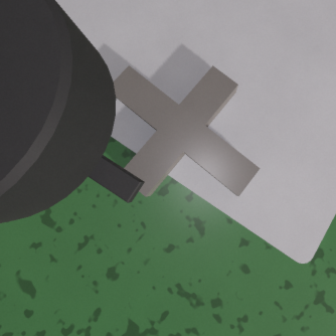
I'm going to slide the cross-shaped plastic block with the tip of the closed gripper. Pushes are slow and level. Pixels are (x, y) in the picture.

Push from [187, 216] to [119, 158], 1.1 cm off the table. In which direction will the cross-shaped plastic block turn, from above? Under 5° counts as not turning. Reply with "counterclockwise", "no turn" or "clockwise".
clockwise
